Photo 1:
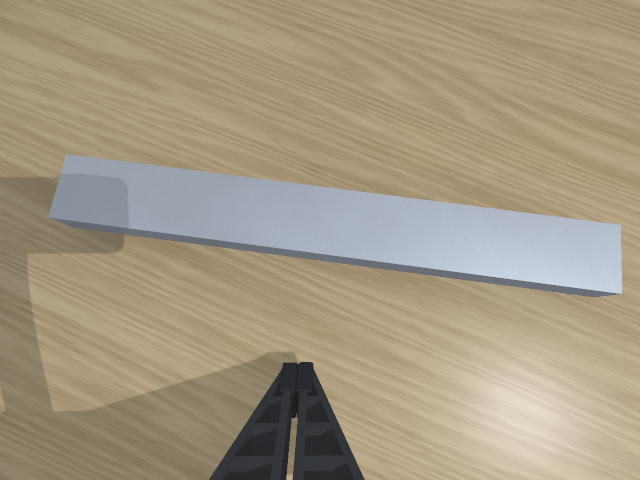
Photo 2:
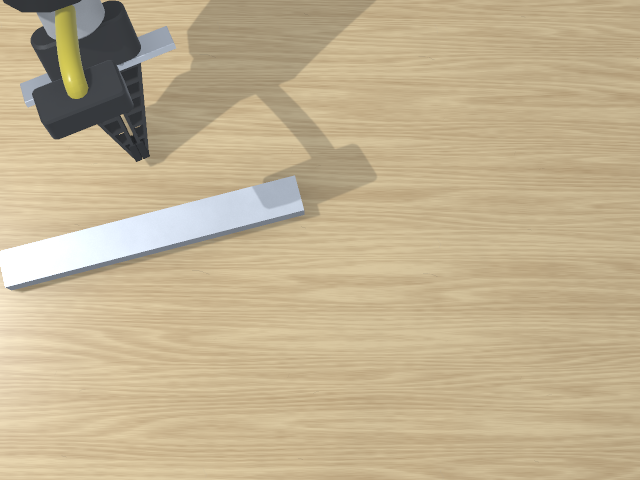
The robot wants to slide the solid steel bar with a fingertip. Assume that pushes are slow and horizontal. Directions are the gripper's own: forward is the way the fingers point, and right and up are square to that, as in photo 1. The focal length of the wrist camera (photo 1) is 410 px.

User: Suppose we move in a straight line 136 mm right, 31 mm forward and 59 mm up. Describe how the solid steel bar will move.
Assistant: It slides, and turns counterclockwise by about 15° (seen from above).

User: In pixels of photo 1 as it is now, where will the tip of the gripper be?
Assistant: (598, 217)
